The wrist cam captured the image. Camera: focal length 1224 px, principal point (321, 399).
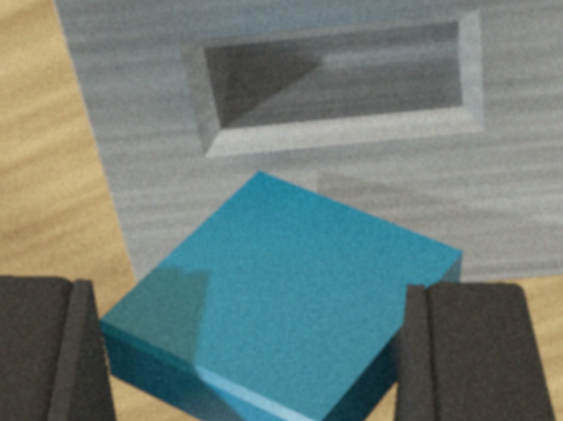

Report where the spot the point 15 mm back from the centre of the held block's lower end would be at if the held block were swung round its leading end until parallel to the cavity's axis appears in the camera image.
(359, 328)
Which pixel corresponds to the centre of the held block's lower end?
(360, 233)
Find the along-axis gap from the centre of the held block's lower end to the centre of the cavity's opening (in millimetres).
11.2 mm
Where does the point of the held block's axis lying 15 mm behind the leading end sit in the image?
(279, 320)
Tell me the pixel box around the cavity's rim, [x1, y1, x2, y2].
[201, 30, 464, 140]
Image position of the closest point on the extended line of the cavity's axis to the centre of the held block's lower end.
(332, 146)
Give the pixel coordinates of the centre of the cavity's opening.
(334, 87)
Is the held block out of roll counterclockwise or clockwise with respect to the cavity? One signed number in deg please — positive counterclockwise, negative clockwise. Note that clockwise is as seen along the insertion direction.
-8.2
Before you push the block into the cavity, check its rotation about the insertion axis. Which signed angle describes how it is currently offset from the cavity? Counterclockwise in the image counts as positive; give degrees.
-8.2°
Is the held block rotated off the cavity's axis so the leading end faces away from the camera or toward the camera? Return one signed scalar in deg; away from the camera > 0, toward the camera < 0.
-4.3
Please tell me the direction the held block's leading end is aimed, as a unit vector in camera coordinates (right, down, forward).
[0.54, -0.63, 0.56]
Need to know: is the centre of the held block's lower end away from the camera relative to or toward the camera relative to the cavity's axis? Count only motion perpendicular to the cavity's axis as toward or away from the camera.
away
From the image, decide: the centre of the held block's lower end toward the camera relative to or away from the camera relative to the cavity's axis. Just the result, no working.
away
